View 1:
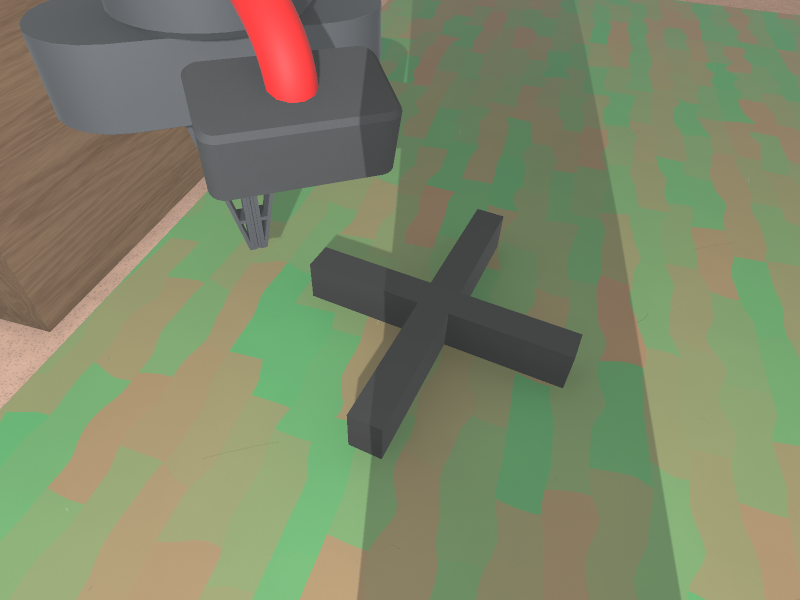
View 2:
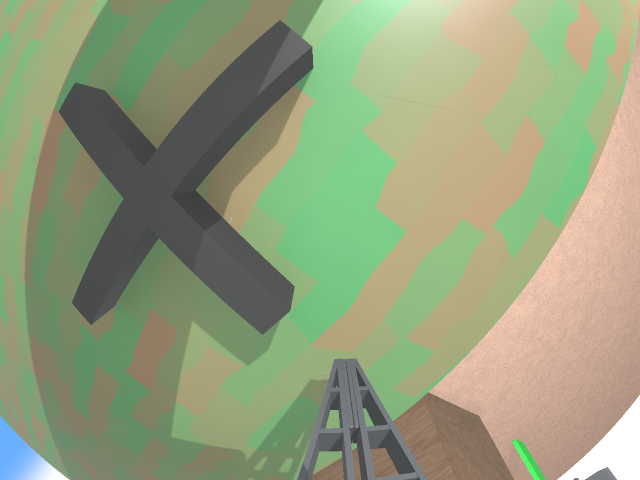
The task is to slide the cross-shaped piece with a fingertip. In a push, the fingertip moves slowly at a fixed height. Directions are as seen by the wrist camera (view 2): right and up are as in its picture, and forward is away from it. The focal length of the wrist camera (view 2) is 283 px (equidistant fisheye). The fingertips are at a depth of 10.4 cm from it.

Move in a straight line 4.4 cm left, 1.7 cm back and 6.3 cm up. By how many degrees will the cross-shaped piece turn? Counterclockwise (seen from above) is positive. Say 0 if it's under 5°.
15

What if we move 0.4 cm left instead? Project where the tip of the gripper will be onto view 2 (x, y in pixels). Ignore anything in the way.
(335, 368)
